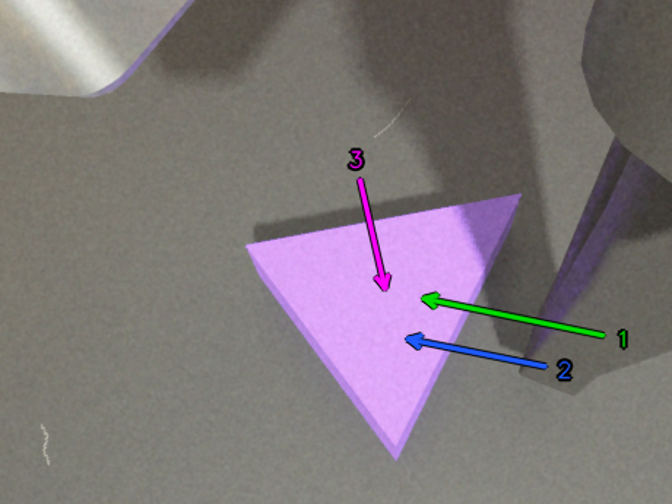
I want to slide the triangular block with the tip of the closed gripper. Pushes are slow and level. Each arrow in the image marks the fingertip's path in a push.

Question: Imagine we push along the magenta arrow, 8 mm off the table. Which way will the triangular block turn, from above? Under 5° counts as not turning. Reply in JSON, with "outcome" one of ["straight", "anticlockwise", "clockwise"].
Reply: {"outcome": "straight"}
